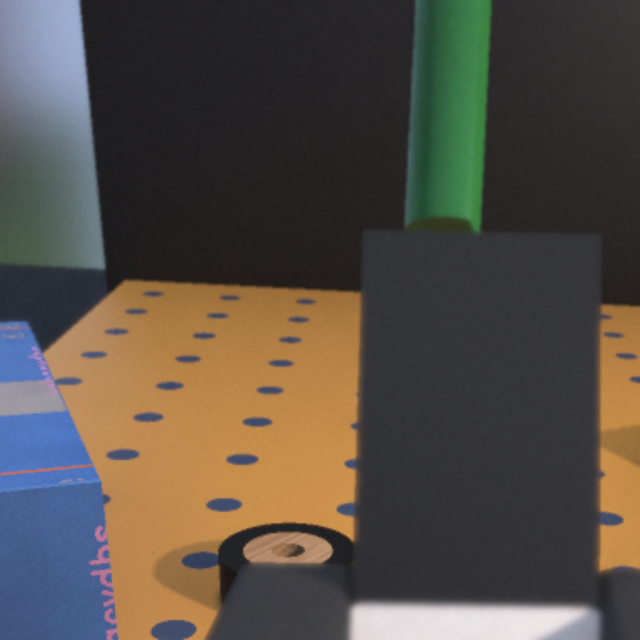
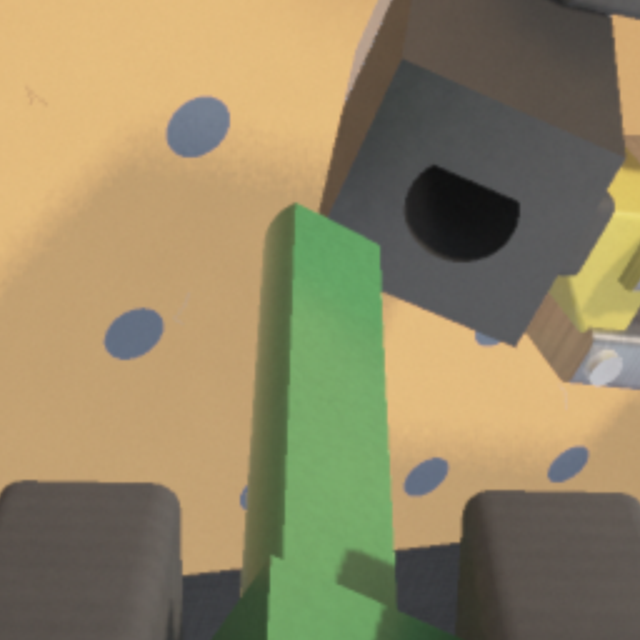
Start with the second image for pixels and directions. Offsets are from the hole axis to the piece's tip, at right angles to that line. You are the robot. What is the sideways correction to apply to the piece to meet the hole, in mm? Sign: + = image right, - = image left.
+11.1 mm
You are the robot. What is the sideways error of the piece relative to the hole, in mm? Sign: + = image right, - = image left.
-11.1 mm
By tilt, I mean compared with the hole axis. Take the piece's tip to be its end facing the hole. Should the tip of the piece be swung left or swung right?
It should be swung right.
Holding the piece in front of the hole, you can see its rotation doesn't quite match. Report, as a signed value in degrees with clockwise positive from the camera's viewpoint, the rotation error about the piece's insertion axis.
+7.2 degrees
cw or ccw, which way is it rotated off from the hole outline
cw
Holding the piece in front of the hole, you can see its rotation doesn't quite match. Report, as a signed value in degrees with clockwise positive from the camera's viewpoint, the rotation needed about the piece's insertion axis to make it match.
-7.2 degrees
